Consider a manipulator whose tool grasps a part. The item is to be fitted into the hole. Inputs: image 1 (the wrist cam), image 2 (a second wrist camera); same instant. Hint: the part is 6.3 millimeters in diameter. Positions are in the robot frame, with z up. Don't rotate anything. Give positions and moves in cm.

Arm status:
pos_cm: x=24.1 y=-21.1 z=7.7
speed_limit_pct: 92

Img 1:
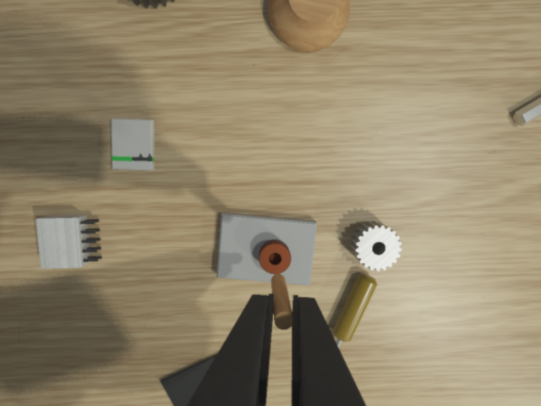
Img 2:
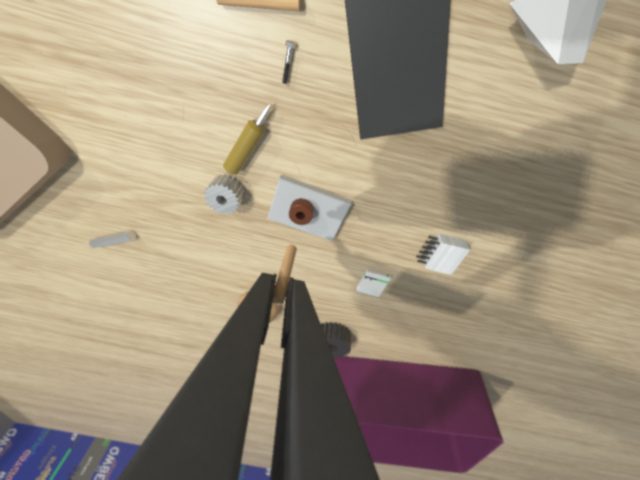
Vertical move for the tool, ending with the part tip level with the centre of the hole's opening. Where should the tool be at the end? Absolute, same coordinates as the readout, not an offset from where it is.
x=24.1 y=-21.1 z=4.3
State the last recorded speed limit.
92%
